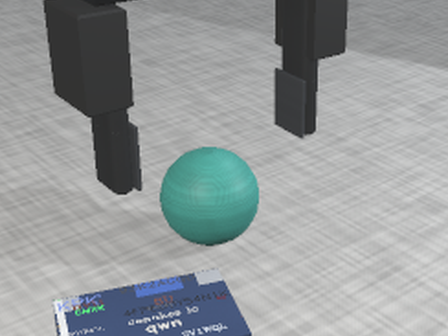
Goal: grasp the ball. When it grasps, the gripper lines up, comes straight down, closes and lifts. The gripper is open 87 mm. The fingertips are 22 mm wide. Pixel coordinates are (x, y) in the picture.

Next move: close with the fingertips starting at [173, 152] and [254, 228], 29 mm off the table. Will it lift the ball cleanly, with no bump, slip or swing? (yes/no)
yes
